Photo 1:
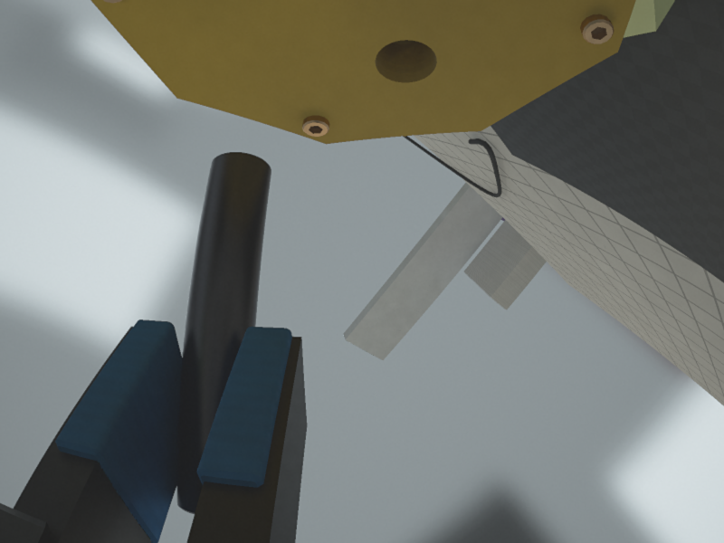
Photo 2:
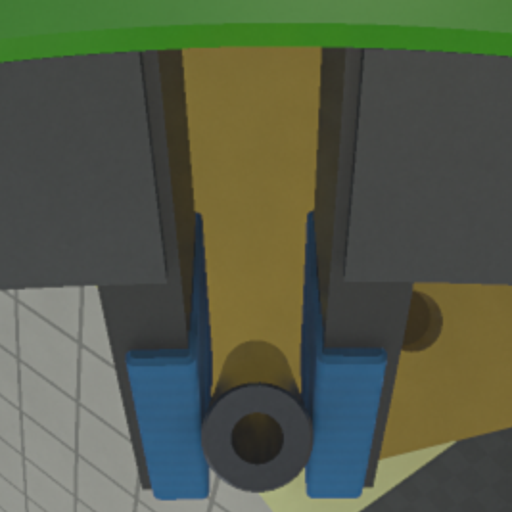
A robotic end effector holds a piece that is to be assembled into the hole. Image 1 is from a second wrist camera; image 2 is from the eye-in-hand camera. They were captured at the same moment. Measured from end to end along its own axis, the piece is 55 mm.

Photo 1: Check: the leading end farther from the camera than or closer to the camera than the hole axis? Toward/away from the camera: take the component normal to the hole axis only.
Farther
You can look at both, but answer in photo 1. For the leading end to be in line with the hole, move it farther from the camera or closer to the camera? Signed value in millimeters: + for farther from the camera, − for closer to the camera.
-9.3
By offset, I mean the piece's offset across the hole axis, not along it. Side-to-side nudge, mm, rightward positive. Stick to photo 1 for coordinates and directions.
27.7 mm
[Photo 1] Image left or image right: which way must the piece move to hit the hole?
Image right
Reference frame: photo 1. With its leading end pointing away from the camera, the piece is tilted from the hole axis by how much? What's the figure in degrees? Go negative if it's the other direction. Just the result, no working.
1
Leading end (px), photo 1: (241, 169)
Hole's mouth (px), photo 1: (406, 62)
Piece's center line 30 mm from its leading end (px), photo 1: (219, 343)
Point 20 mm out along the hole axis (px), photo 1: (411, 150)
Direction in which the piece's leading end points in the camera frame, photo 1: [0.01, -0.95, 0.31]
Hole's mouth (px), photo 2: (412, 321)
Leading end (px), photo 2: (256, 374)
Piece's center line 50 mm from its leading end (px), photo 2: (257, 429)
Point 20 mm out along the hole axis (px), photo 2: (435, 331)
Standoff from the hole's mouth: 19.9 mm
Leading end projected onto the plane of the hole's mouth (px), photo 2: (256, 359)
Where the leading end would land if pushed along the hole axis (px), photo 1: (257, 84)
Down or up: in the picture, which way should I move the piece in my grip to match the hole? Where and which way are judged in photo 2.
up
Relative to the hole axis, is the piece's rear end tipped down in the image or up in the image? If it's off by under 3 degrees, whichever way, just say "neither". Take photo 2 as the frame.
neither
